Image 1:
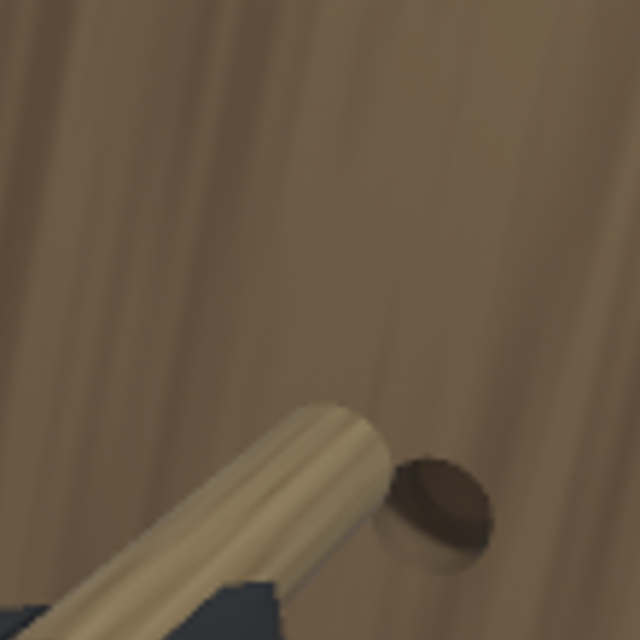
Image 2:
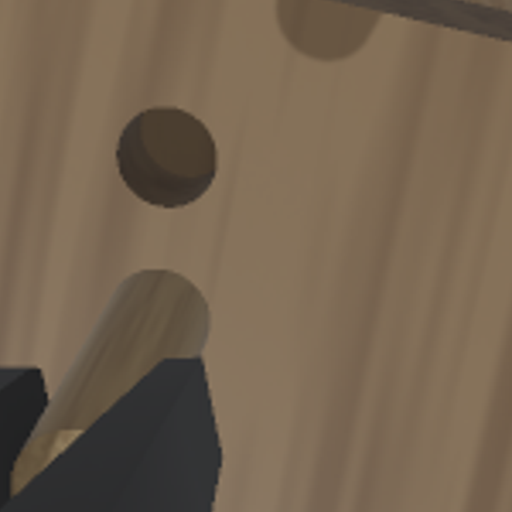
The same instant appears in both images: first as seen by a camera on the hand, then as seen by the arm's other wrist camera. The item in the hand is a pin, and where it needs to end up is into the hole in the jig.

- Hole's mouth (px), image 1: (432, 517)
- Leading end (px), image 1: (328, 466)
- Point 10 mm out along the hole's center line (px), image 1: (385, 574)
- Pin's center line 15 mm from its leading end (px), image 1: (222, 564)
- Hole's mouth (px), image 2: (166, 157)
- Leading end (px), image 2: (159, 318)
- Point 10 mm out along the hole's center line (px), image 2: (144, 187)
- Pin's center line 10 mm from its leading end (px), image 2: (138, 362)
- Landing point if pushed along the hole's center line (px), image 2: (190, 261)
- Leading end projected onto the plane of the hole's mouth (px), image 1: (407, 392)
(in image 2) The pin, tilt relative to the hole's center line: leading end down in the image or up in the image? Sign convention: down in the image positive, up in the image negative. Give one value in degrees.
1
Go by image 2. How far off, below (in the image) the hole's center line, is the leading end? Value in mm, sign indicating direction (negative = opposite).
9
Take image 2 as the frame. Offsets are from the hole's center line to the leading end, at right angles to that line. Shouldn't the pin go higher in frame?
Yes
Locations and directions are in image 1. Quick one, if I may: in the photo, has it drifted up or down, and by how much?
Up, 9 mm
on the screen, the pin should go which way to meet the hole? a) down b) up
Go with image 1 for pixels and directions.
a
